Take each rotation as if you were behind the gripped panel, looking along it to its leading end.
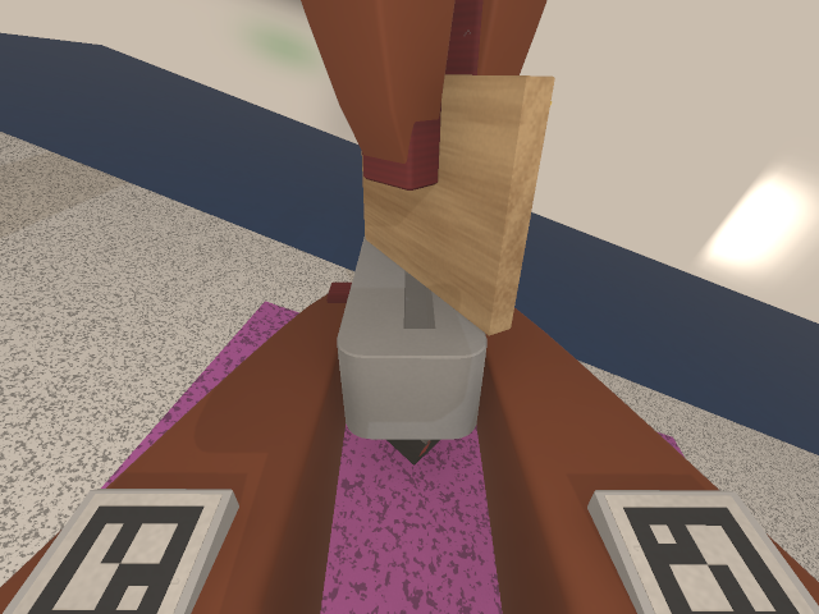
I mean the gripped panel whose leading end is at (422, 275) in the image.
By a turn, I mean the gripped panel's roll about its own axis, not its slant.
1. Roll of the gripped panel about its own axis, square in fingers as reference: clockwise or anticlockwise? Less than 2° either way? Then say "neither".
Clockwise
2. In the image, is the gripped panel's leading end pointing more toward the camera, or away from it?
Away
